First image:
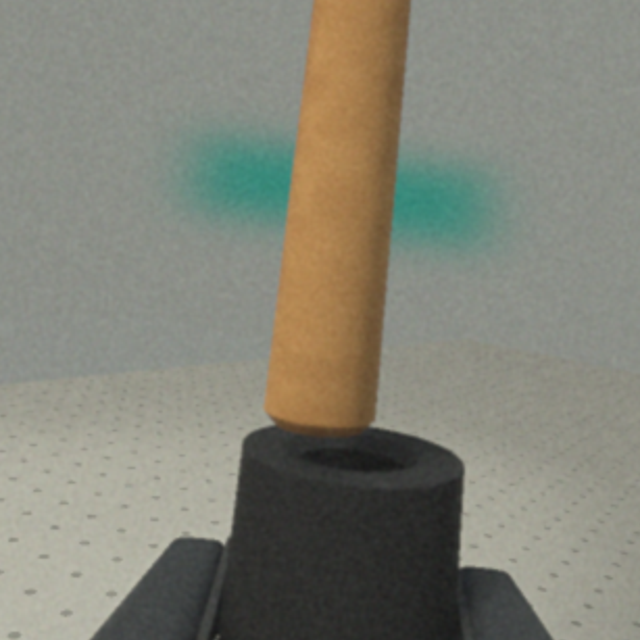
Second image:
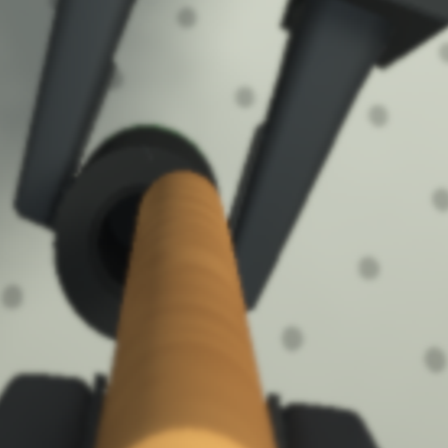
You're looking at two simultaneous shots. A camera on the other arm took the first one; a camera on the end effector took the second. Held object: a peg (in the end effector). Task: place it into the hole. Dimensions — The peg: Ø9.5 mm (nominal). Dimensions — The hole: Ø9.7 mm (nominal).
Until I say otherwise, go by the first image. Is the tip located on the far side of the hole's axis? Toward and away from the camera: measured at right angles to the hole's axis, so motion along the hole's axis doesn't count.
no

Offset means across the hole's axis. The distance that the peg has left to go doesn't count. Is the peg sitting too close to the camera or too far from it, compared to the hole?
Too close

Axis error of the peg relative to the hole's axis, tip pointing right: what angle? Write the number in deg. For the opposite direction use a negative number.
0

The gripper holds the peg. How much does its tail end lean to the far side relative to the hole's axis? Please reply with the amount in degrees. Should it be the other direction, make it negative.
0

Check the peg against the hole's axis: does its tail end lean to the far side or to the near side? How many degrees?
0°
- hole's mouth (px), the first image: (353, 450)
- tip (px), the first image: (318, 424)
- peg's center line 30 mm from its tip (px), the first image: (354, 79)
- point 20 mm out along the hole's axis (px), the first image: (374, 221)
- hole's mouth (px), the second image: (140, 243)
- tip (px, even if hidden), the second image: (181, 217)
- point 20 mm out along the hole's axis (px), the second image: (133, 287)
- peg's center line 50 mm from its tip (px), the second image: (183, 356)
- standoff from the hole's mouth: 2.8 mm
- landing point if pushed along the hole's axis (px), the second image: (181, 212)
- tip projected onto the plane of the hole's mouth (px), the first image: (314, 461)

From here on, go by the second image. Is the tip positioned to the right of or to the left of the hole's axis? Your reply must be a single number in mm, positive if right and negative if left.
+4.6

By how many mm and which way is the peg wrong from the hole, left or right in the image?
4.6 mm right
